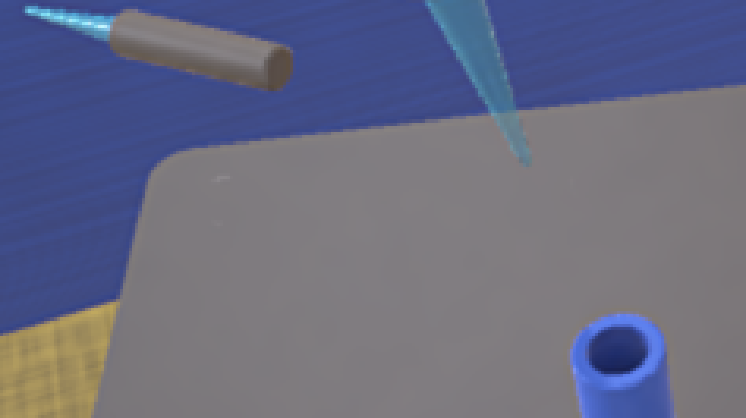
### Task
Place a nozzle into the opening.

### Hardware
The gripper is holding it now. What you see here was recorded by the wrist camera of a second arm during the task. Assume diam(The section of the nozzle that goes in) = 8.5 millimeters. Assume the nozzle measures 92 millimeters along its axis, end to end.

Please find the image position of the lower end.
(526, 163)
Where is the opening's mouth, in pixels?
(618, 349)
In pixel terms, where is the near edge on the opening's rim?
(623, 374)
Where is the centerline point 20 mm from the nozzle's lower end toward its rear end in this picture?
(482, 62)
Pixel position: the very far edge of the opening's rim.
(613, 325)
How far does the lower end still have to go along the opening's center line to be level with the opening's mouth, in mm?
17.0 mm
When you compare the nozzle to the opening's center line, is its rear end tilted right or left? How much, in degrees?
9.9° left
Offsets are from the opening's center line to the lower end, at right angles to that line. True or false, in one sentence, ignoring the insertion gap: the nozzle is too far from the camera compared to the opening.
True, it is too far from the camera.
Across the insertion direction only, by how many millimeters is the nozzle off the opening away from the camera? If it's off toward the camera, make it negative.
+27.3 mm
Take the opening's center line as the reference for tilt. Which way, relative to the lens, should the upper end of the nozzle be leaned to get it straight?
Toward the lens
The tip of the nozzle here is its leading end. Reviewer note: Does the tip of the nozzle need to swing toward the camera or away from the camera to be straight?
The tip needs to swing 9.8° away from the camera.
